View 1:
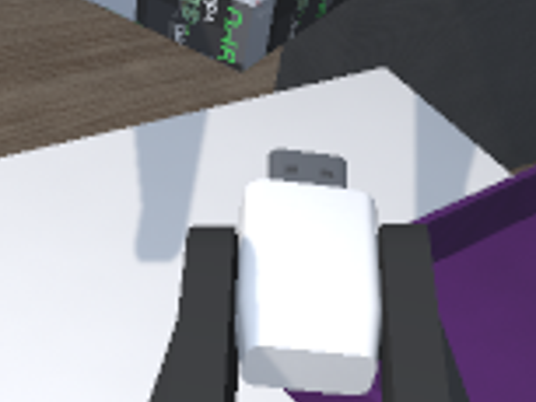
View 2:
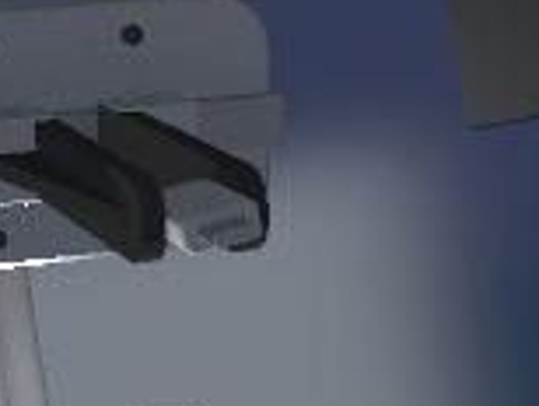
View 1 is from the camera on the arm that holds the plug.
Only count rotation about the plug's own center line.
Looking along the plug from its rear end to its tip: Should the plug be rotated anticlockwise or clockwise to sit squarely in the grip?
Anticlockwise
